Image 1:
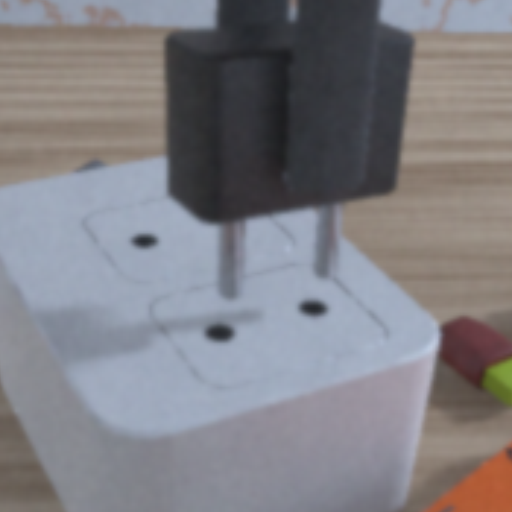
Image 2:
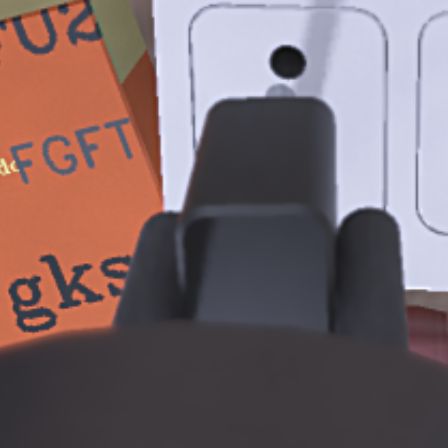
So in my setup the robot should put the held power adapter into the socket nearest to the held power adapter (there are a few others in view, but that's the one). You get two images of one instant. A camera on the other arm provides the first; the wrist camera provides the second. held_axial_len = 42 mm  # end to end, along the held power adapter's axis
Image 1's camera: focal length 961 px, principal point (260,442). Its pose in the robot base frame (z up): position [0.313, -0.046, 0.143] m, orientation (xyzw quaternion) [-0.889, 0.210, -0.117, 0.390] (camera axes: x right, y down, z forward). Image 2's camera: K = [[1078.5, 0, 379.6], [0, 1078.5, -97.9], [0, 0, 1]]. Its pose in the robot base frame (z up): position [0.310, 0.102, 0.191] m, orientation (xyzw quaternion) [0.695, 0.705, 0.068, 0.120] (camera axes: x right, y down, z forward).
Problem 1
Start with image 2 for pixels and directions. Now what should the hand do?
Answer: Tilt the held power adapter's rear end 6 degrees left, pivoting on its leading end. Shift the held power adapter 1 mm left and 2 mm toward the camera. Then push it straight in.
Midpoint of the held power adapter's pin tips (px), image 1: (278,285)
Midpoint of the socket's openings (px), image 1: (267,320)
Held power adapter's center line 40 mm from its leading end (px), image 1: (291,45)
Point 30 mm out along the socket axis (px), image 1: (276,163)
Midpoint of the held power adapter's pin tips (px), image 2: (282,154)
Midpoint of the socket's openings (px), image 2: (288,120)
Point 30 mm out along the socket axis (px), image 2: (251,230)
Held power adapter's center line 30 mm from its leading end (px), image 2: (267,287)
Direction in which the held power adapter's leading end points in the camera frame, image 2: [-0.03, -0.31, 0.95]
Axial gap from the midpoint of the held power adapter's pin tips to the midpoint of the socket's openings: 7 mm
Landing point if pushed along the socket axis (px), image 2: (289,132)
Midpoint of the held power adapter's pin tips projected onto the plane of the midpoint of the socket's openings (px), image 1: (276,317)
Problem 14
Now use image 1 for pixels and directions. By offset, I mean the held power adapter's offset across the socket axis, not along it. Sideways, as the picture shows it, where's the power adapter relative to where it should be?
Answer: Too far right
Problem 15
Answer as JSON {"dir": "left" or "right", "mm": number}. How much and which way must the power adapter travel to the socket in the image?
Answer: {"dir": "left", "mm": 2}
